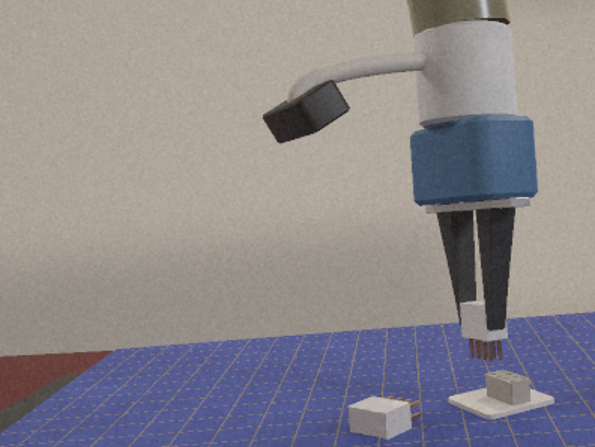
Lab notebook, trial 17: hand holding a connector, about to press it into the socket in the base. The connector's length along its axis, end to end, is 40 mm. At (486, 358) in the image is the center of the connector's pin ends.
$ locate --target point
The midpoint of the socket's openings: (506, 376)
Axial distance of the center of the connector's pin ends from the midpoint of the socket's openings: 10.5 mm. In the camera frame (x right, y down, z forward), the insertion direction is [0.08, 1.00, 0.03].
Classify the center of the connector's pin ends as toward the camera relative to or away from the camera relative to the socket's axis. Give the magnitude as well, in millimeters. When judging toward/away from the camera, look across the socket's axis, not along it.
Can't tell exactly from this view: somewhere between 7 mm away and 24 mm away. I'd look again from closer, or from another side.

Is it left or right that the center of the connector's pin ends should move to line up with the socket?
right

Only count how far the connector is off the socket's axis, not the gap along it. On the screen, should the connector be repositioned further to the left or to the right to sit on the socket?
It should be repositioned further to the right.

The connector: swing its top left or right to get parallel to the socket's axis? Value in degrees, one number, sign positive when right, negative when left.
-1

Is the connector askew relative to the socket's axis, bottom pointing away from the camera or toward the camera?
toward
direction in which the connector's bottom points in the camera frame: [0.06, 1.00, -0.06]
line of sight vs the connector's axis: 81°
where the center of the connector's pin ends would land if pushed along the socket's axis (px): (487, 373)
